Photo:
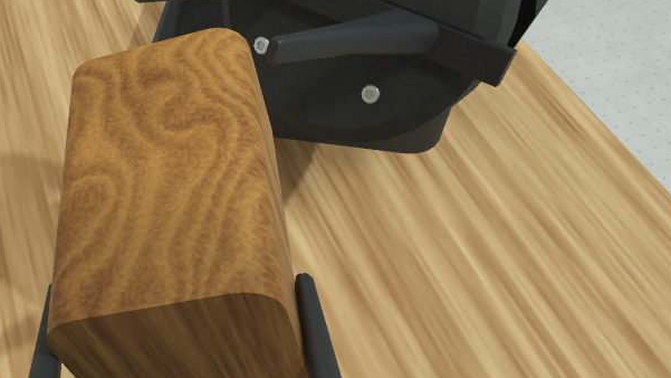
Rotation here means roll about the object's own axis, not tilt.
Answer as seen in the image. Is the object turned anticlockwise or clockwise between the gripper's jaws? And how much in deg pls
15° anticlockwise
